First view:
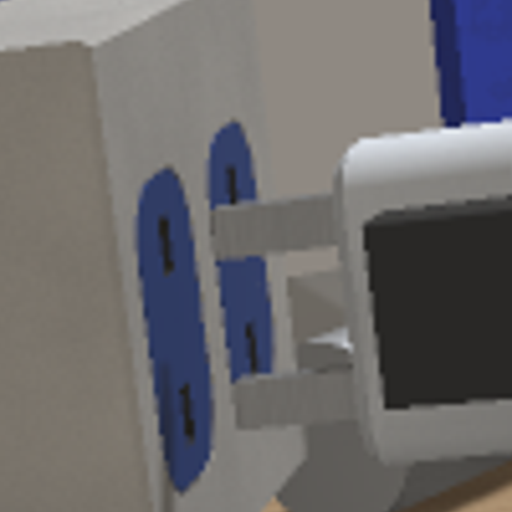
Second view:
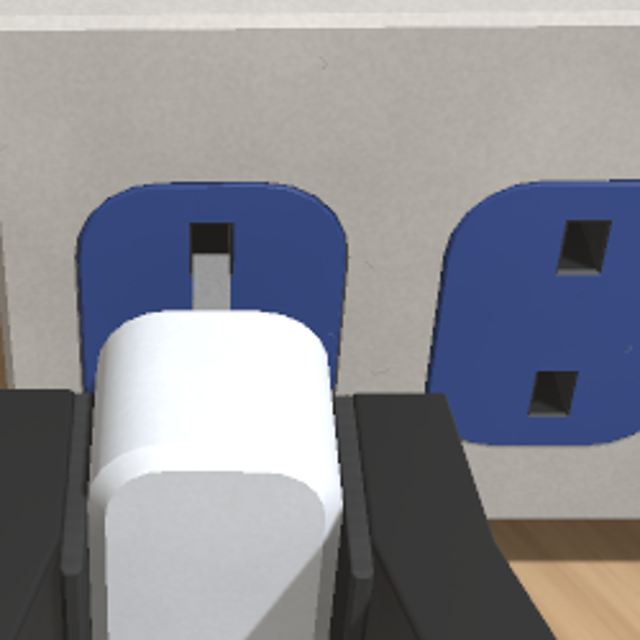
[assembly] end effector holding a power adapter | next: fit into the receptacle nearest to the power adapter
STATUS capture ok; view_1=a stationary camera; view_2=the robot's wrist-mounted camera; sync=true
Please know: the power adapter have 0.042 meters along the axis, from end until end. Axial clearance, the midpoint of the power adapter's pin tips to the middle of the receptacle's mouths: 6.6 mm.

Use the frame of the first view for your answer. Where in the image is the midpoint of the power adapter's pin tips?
[225, 319]

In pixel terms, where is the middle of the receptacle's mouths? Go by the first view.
[176, 330]

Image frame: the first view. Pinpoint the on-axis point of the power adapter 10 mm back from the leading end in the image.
[301, 310]

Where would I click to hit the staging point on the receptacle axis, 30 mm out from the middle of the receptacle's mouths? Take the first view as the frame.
[407, 307]

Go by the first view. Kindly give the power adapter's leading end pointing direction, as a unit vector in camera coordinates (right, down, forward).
[-0.95, 0.06, 0.31]

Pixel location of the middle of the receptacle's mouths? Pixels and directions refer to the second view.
[209, 325]

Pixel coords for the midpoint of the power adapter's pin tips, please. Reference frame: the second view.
[208, 352]

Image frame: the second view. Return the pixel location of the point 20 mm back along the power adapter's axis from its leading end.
[209, 462]

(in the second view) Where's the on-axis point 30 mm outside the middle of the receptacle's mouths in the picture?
[214, 491]

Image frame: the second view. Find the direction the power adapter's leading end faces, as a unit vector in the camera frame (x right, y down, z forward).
[0.03, -0.68, 0.74]

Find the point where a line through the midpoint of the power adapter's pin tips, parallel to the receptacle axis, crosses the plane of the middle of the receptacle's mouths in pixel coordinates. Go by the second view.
[207, 319]

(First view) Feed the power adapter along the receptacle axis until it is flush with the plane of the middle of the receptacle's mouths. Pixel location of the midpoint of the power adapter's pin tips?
[175, 324]

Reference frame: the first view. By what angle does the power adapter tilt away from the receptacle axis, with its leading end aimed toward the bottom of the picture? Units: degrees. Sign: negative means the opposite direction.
1

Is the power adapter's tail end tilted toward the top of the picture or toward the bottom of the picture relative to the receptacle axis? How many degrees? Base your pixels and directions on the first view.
Up, 1°

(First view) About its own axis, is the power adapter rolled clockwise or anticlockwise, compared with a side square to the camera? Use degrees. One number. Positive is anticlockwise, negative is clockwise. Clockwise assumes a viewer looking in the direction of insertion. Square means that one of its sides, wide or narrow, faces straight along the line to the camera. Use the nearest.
9

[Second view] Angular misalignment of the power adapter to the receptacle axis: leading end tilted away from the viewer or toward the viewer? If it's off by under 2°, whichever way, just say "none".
none
